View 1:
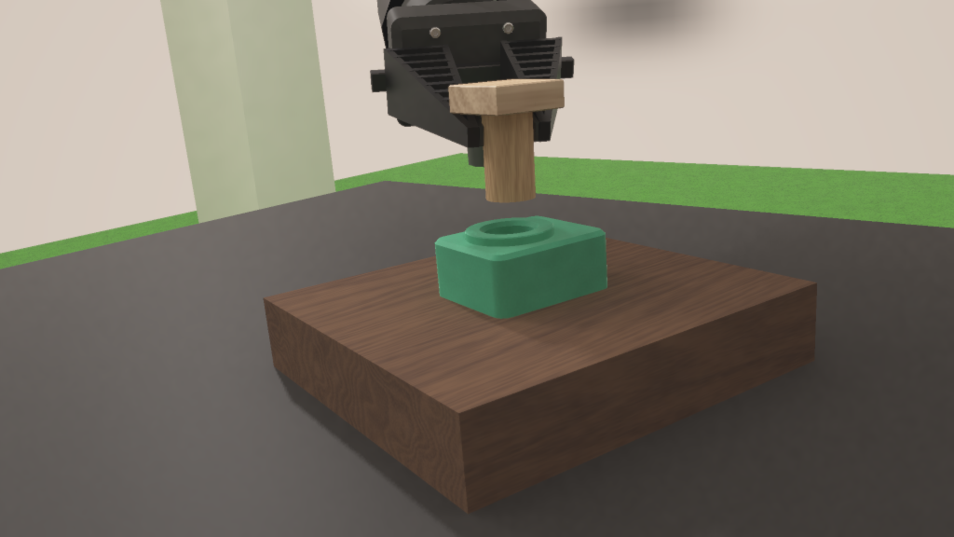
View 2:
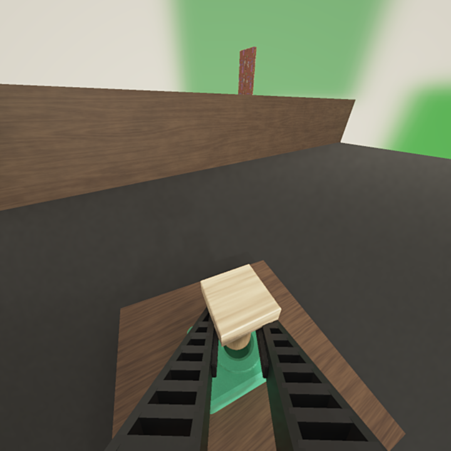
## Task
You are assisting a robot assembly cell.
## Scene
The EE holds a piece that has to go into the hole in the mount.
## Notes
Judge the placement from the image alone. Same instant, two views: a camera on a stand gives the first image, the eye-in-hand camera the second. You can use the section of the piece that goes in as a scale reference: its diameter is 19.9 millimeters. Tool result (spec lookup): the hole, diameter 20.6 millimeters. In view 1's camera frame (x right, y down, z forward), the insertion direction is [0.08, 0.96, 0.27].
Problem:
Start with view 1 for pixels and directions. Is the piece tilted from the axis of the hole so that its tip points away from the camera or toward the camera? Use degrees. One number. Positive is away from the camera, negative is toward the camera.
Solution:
0
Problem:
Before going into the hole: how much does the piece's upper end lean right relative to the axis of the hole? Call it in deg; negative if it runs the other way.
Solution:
1
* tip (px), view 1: [510, 197]
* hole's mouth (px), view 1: [509, 227]
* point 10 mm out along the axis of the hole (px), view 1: [507, 202]
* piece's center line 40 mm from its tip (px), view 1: [505, 95]
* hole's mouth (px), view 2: [237, 340]
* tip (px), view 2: [235, 332]
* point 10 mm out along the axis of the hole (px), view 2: [237, 334]
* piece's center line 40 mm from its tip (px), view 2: [237, 299]
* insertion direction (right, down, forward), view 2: [-0.01, 0.82, 0.58]
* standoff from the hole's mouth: 0.0120 m
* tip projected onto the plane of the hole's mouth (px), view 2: [235, 340]
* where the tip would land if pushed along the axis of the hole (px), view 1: [512, 226]
